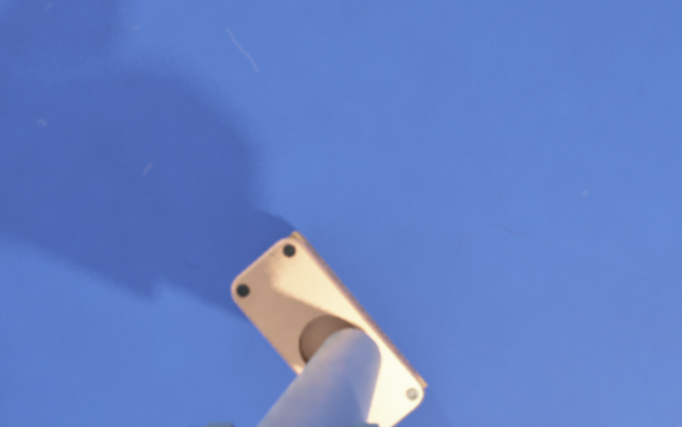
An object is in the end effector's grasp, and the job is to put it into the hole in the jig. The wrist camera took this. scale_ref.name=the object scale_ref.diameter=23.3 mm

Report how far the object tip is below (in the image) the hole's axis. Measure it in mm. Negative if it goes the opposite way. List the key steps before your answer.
Tip at (350, 359), hole at (329, 345)
Gap along the axis ≈ 9.6 mm
Pushed straight in, it lands at (350, 355)
Its miss has a component of 10.4 px down in the image
Scale that way ≈ 2.58 px/mm
Offset = 10.4 / 2.58 = 4.0 mm
Answer: 4.0
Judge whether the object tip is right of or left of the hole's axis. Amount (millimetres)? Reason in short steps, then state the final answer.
Tip at (350, 359), hole at (329, 345)
Gap along the axis ≈ 9.6 mm
Pushed straight in, it lands at (350, 355)
Its miss has a component of 21.4 px right
Scale that way ≈ 2.63 px/mm
Offset = 21.4 / 2.63 = 8.1 mm
Answer: Right, 8.1 mm
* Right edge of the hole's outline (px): (360, 345)
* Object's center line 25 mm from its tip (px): (344, 373)
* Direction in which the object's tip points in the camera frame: [0.09, -0.02, 1.00]
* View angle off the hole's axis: 9°
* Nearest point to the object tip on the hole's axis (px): (328, 349)
